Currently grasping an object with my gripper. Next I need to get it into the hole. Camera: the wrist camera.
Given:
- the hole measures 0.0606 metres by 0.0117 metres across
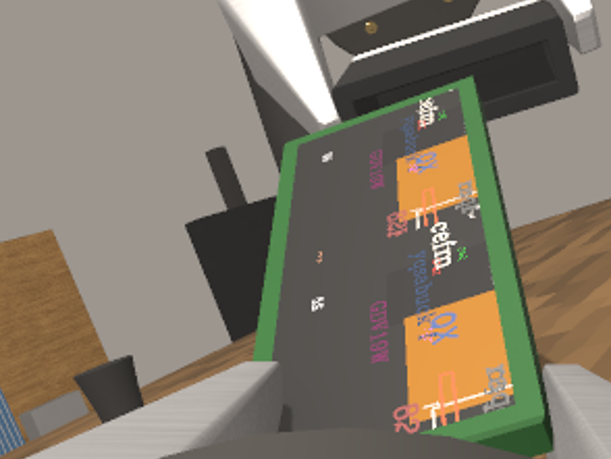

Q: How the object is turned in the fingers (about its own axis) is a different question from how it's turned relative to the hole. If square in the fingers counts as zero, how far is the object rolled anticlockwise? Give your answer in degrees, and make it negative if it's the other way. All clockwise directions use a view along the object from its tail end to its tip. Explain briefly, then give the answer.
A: Across its tip, its midline runs from (294, 154) to (474, 90)
Square in the fingers, that would run from (285, 125) to (479, 120)
So it's rolled about 20° anticlockwise
Final answer: 20
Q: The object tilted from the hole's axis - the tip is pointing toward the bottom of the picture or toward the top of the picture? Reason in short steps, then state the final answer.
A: Tip at (382, 122)
50 mm back along its center line: (385, 213)
If it were straight, that would be at (365, 170)
The difference has a component of 45.3 px toward the bottom of the picture
At about 3.94 px/mm, that's 45.3 / 3.94 = 11.5 mm
Its tail end leans asin(11.5 / 50) = 13° that way, so its tip points toward the top of the picture
Final answer: up
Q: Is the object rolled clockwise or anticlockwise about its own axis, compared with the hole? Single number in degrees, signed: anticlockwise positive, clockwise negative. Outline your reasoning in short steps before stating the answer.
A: Across its tip, its midline runs from (294, 154) to (474, 90)
Matched to the hole, that would run from (292, 151) to (475, 93)
So it's rolled about 2° anticlockwise
Final answer: 2
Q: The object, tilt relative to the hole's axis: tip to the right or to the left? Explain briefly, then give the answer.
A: Tip at (382, 122)
50 mm back along its center line: (385, 213)
If it were straight, that would be at (365, 170)
The difference has a component of 18.3 px to the right
At about 4.06 px/mm, that's 18.3 / 4.06 = 4.5 mm
Its tail end leans asin(4.5 / 50) = 5° that way, so its tip points to the left
Final answer: left
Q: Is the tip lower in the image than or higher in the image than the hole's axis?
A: lower
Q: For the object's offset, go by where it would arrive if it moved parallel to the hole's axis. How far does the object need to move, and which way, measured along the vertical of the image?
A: 6.1 mm toward the top
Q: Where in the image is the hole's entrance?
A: (454, 91)
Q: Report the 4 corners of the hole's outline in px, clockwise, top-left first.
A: (353, 102), (546, 41), (556, 80), (366, 139)
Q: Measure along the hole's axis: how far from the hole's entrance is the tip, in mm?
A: Can't tell exactly from nearly end-on: about 0 to 28 mm. A look from the side would help.
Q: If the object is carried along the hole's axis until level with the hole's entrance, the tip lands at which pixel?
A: (387, 111)
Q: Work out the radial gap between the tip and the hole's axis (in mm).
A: 21.5 mm
